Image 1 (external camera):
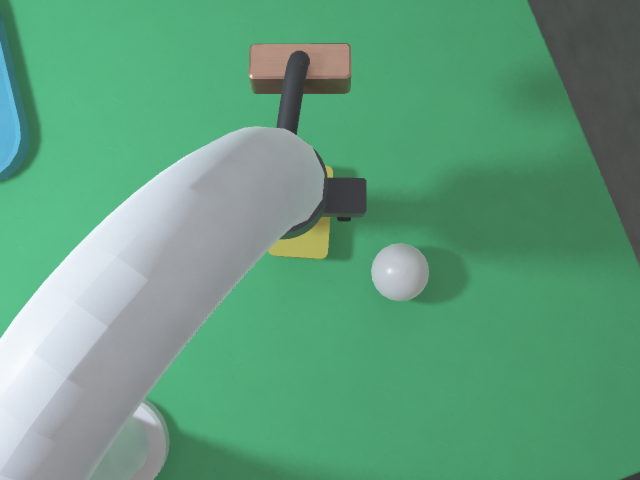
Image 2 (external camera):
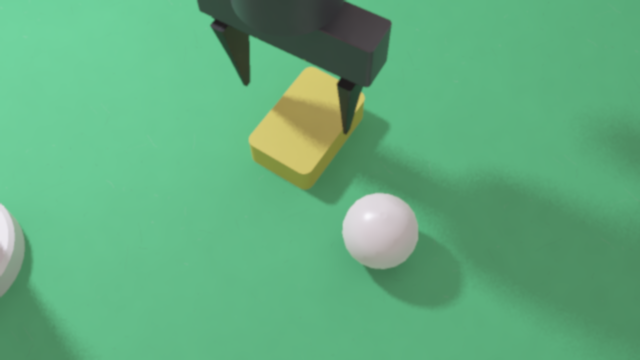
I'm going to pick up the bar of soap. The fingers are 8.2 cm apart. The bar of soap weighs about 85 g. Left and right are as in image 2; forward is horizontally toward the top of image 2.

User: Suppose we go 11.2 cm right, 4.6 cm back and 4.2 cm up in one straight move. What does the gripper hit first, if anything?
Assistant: Nothing
